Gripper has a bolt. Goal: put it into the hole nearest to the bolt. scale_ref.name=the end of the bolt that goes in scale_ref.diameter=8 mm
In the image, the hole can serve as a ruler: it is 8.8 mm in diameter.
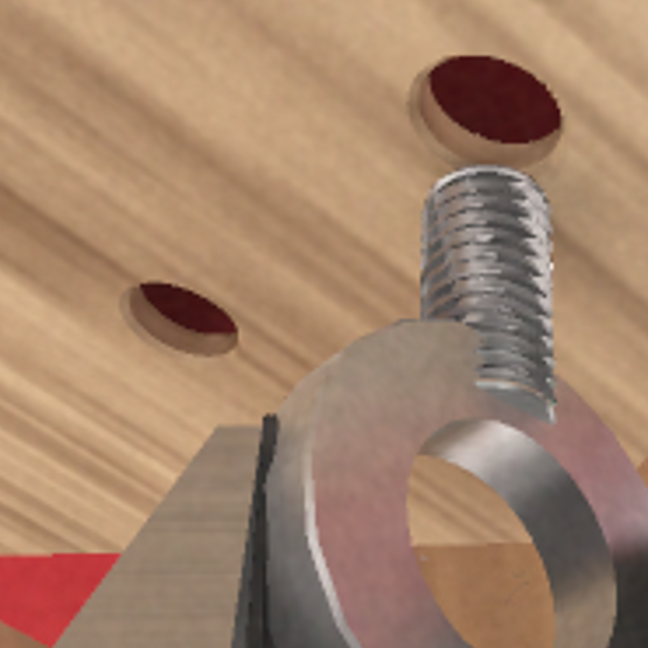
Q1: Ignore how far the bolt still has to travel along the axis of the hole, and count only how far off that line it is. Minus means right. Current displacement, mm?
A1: -2 mm
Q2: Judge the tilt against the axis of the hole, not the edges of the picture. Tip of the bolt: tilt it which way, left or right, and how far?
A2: 14° to the right
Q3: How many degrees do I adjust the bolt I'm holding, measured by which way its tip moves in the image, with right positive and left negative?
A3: 14°
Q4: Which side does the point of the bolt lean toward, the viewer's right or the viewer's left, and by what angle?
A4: The viewer's left, 14°
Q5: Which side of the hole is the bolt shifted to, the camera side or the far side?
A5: The far side, 5 mm.
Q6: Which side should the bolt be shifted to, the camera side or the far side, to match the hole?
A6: The camera side, 5 mm.
